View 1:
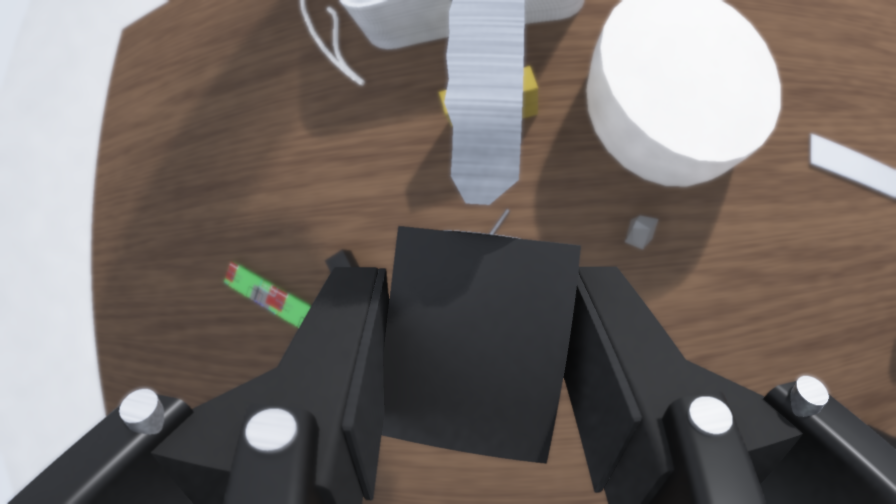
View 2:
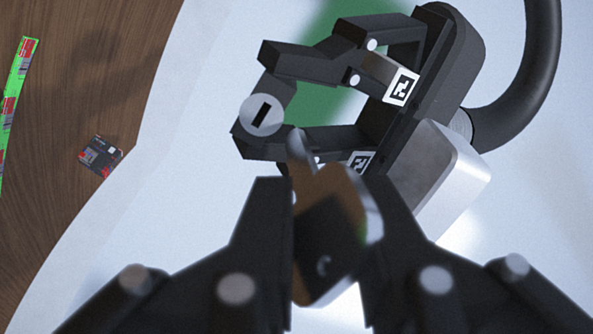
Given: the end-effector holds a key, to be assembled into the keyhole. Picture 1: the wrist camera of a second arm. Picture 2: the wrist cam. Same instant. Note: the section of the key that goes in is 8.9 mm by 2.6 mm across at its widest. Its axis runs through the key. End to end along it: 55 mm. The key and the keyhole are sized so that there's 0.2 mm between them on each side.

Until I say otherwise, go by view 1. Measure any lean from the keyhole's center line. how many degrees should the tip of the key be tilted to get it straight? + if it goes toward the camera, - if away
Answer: +11.2°

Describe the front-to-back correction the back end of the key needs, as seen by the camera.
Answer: Leaning away from the camera

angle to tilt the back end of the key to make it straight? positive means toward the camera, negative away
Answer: -11.2°

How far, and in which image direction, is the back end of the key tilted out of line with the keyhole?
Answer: 3.1° to the left

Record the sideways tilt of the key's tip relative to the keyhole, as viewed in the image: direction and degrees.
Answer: Right, 3.1°

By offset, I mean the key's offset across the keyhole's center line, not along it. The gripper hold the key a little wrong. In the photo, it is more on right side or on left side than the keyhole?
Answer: Left side

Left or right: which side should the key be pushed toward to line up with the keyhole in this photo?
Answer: right

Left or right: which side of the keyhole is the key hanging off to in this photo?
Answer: left

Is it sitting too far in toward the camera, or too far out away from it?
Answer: Too far in toward the camera

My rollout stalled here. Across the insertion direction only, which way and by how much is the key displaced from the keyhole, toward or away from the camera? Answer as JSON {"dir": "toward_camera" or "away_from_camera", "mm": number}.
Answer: {"dir": "toward_camera", "mm": 11.6}

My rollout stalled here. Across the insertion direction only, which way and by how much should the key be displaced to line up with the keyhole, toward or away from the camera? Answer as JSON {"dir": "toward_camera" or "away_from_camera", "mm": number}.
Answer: {"dir": "away_from_camera", "mm": 11.6}
